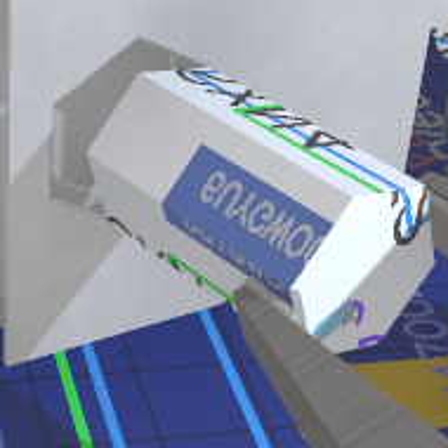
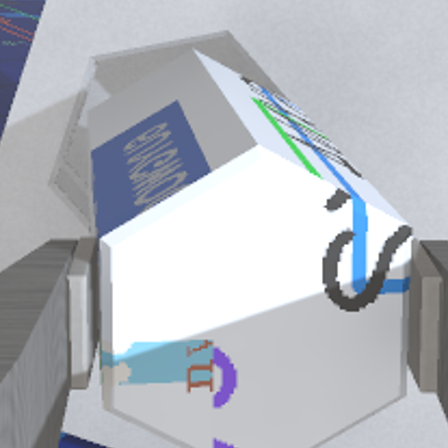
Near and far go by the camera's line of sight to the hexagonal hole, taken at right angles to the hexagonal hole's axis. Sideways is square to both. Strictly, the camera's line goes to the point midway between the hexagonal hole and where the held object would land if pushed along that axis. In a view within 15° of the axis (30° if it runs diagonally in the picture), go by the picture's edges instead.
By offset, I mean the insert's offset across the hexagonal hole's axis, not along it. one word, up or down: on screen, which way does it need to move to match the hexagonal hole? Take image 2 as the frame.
down
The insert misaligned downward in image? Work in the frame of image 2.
No
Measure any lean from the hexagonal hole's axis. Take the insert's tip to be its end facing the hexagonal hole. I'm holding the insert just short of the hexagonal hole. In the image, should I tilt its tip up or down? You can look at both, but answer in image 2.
Down
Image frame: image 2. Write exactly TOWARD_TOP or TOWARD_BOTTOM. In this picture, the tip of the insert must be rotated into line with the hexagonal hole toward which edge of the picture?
TOWARD_BOTTOM
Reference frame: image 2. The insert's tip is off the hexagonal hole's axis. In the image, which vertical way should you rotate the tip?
Down
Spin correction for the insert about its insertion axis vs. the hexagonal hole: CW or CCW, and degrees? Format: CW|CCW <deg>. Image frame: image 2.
CW 19
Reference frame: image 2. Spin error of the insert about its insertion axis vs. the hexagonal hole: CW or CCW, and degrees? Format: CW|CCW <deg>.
CCW 19
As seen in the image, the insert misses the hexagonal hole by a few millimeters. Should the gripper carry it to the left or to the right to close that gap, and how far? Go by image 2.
To the left, 2 mm
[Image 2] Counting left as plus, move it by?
2 mm
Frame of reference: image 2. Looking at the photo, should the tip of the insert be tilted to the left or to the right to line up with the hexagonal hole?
To the right.
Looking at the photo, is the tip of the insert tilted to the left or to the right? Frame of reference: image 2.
To the left.
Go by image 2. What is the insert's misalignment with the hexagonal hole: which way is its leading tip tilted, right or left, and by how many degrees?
Left, 7 degrees
